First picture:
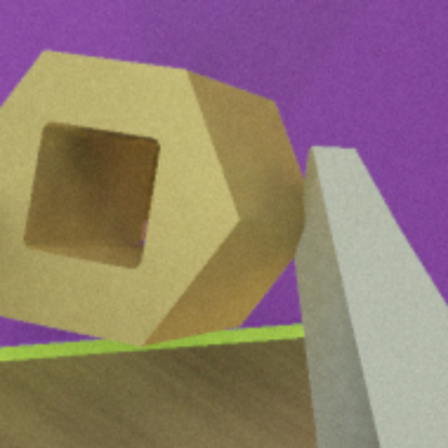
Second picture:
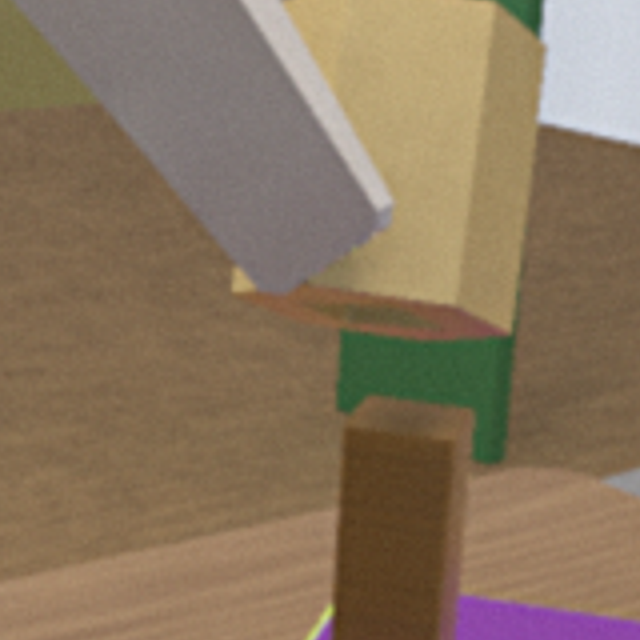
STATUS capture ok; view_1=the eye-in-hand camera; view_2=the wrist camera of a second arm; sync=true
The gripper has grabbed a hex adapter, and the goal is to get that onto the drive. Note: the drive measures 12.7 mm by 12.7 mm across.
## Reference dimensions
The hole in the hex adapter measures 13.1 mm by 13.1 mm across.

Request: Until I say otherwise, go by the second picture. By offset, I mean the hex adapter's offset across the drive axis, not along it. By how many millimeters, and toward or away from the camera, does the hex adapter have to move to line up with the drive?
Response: 1 mm toward the camera.
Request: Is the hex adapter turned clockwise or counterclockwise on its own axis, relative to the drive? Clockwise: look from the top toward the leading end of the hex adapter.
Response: clockwise
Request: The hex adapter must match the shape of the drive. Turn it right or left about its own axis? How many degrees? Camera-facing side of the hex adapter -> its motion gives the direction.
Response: right, 14 degrees
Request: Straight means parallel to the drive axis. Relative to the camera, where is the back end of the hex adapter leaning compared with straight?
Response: Away from the camera
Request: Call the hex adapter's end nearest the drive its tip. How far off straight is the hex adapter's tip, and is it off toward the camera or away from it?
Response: 23°, toward the camera
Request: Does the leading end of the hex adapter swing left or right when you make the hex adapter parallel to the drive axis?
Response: right
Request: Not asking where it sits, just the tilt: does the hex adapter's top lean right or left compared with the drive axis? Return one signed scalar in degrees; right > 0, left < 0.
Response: 4
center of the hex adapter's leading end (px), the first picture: (197, 202)
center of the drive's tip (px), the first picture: (186, 169)
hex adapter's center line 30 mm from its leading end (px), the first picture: (105, 194)
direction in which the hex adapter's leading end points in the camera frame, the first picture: [0.33, 0.16, 0.93]
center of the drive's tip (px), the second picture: (410, 417)
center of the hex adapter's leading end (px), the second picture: (371, 315)
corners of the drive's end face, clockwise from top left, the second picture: (368, 395), (476, 409), (454, 441), (341, 426)
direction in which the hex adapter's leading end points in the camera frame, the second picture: [-0.13, 0.98, -0.15]
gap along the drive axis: 11 mm
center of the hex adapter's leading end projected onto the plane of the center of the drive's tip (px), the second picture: (365, 412)
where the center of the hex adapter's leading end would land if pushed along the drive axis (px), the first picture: (190, 209)
